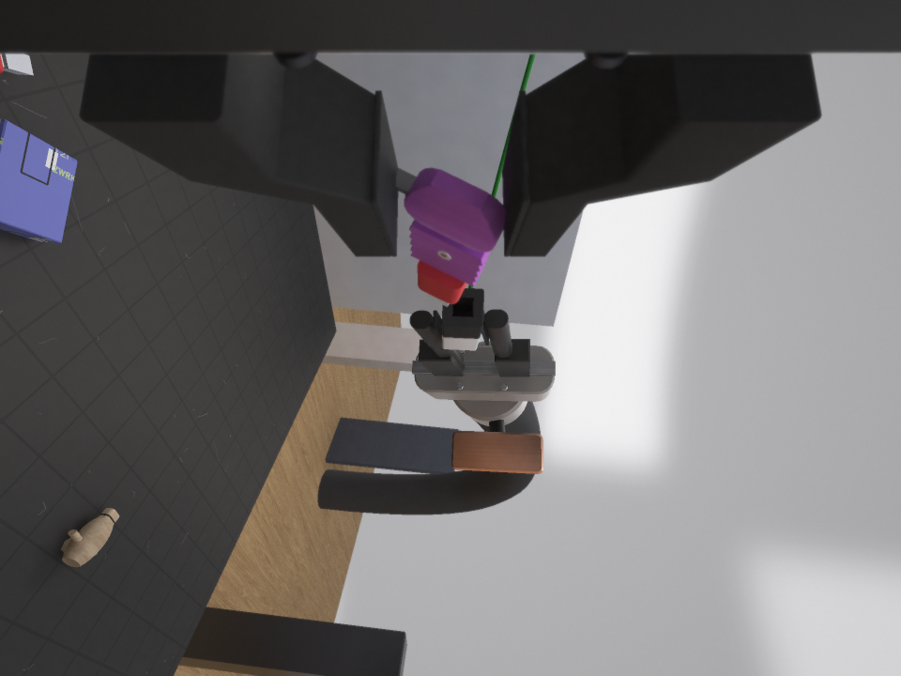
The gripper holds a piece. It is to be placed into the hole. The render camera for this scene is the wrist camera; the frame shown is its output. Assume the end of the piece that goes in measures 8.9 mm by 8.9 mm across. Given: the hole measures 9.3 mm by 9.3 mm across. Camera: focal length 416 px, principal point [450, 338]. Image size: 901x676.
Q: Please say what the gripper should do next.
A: Tilt the piece's tail end 3.7 deg to the left and 4.3 deg further from the camera, pivoting on its tip. Twist it 23.5 deg anticlockwise, as seen from its tail end. Shift the piece 9.2 mm to the right and 1.7 mm further from the camera. Then push it straight in.

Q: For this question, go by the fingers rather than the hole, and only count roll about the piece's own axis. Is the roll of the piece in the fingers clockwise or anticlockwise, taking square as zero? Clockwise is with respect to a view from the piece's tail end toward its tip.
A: clockwise

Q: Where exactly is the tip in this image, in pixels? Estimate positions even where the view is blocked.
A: [442, 293]

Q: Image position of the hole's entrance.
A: [463, 306]

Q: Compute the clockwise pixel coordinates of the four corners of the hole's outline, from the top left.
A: [453, 296], [473, 297], [473, 317], [452, 316]

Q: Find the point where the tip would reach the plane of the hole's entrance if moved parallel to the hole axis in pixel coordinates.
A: [442, 309]
